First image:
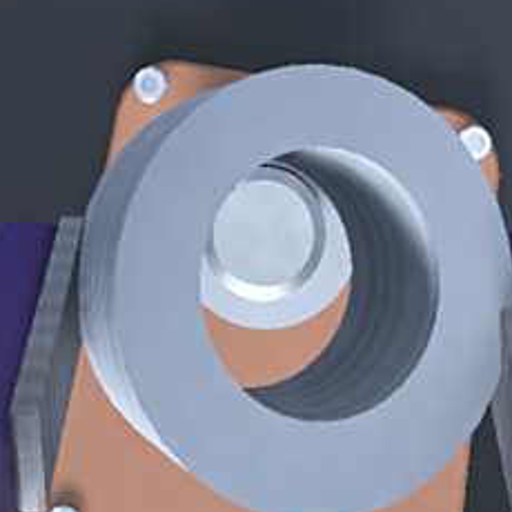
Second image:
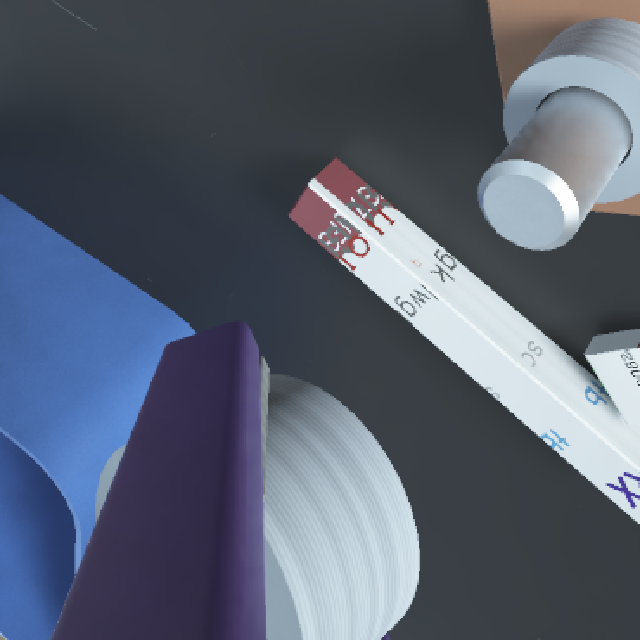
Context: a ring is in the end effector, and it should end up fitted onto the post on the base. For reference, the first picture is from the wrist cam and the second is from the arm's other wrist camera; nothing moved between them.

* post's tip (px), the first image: (263, 233)
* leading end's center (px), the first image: (251, 268)
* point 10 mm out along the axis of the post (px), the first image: (262, 236)
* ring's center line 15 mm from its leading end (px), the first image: (303, 276)
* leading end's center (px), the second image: (308, 502)
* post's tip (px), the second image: (523, 211)
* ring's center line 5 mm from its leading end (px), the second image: (281, 522)
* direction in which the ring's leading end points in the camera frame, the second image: [0.67, -0.17, 0.72]
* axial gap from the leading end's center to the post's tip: 69.2 mm
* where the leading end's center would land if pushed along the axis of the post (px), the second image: (523, 211)
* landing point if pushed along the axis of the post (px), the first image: (262, 233)

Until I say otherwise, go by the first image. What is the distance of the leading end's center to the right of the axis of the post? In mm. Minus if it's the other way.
-0.1

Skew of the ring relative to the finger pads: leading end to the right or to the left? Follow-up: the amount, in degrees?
left, 18°

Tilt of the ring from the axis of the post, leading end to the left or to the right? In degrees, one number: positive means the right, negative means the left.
-18

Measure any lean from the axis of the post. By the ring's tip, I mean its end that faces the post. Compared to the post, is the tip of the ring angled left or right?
Left.

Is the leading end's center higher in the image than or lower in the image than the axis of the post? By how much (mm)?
0.0 mm

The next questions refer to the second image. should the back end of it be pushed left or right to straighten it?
right
